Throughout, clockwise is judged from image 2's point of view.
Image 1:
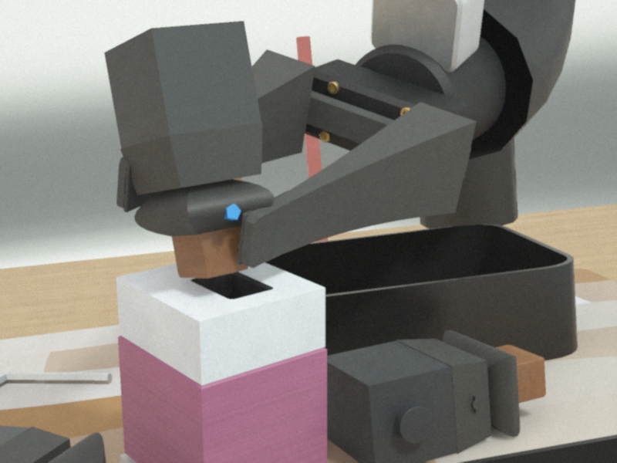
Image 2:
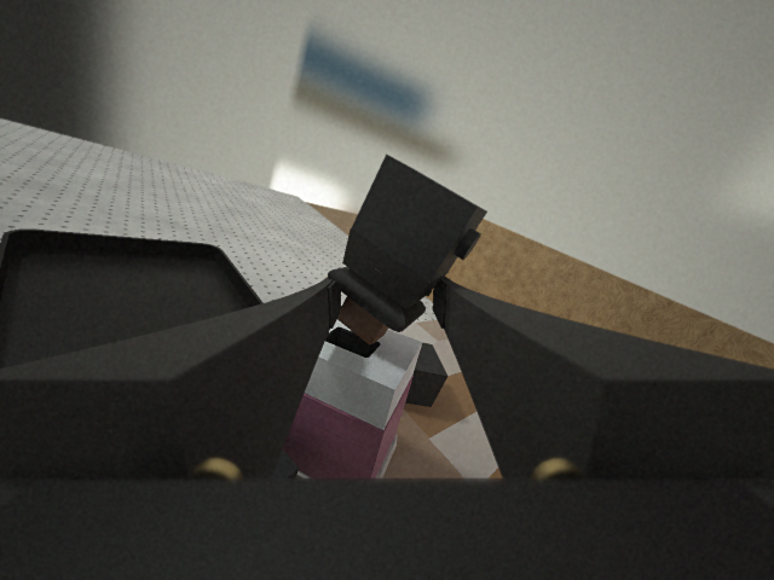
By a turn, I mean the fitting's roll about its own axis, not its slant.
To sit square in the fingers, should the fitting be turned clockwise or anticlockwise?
anticlockwise
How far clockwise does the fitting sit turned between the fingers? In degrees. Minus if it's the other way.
28
